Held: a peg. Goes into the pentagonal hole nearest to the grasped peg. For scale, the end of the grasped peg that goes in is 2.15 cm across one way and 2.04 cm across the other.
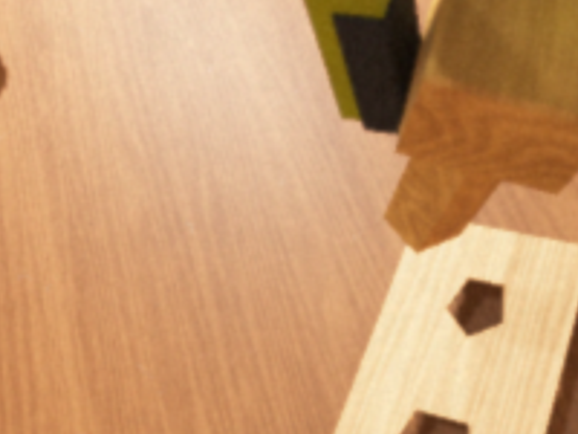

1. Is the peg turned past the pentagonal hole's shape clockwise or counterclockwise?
counterclockwise

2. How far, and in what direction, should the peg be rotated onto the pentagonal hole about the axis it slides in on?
8.5 degrees clockwise

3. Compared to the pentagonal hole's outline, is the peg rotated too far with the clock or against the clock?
against

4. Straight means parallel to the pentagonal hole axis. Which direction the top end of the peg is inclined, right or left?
It is inclined to the right.

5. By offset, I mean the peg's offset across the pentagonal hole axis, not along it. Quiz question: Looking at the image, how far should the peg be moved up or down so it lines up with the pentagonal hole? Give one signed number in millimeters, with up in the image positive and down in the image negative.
+3 mm

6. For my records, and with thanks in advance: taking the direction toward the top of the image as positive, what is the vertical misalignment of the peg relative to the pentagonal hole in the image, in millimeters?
-3 mm

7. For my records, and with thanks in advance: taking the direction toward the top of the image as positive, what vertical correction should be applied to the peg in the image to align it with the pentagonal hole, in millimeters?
+3 mm

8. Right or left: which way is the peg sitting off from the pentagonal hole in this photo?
right

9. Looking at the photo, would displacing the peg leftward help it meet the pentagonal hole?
Yes

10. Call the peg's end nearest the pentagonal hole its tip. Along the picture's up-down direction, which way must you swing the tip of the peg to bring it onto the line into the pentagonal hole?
Downward

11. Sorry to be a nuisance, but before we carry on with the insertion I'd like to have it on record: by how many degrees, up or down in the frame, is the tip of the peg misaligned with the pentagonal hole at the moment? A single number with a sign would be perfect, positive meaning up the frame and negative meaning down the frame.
+6.9°
